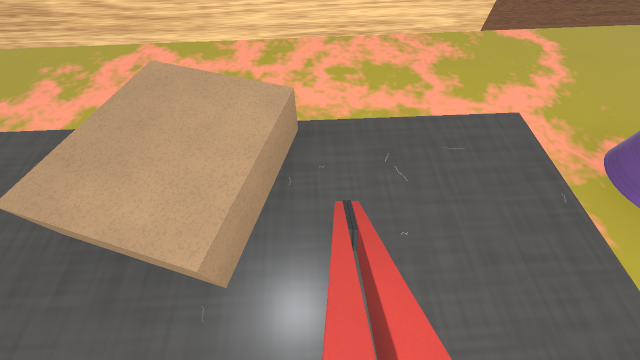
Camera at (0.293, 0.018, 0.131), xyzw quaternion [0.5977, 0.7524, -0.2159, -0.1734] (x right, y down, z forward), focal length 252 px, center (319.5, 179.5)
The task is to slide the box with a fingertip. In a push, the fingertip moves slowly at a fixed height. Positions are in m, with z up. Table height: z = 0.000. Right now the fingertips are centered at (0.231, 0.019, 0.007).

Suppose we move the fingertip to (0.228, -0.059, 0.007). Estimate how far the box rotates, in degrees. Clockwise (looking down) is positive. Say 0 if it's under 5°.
0

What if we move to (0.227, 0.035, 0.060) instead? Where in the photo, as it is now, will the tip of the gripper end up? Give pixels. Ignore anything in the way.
(405, 144)
